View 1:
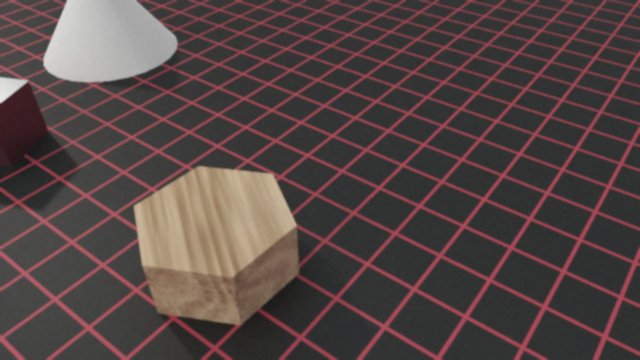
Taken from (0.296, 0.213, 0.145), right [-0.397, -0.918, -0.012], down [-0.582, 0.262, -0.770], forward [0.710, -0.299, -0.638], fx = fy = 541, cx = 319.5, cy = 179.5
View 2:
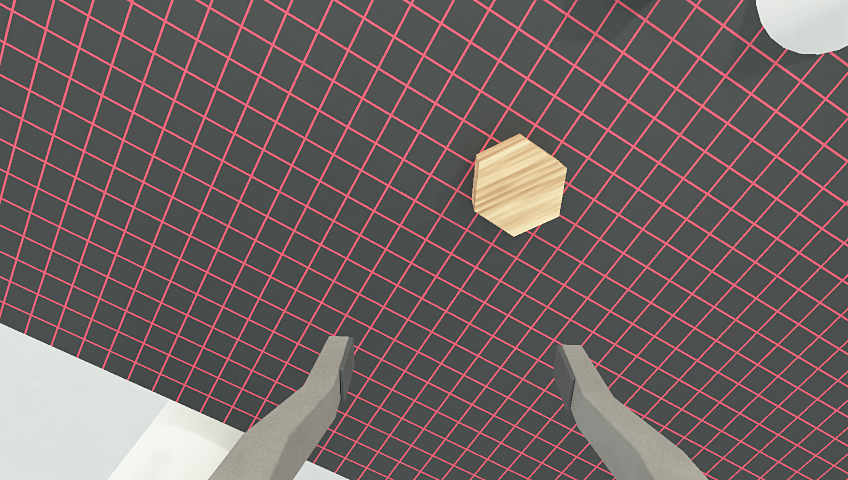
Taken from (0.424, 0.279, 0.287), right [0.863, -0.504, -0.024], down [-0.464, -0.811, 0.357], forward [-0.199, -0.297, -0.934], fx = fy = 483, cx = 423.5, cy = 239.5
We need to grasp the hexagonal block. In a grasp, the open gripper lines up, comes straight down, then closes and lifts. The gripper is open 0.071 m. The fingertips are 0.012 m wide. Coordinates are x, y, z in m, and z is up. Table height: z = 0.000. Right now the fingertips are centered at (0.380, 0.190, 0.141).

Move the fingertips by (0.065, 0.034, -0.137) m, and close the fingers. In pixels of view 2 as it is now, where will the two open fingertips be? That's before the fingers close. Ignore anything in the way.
(454, 123) and (579, 127)

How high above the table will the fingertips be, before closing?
0.005 m

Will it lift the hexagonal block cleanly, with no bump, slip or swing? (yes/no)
no
